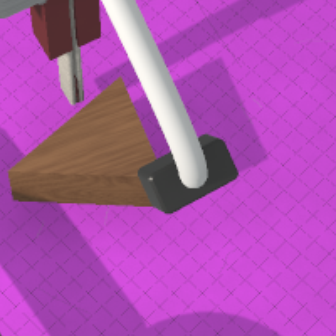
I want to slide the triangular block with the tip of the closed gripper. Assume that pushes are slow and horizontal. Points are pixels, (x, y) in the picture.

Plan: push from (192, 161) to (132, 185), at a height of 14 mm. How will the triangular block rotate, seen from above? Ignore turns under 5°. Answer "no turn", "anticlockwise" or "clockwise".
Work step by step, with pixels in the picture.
In the picture, it goes mostly left.
The center of mass is at (98, 156).
The push's line passes below the center of mass.
Pushing left, below the center of mass, turns it clockwise.
Answer: clockwise
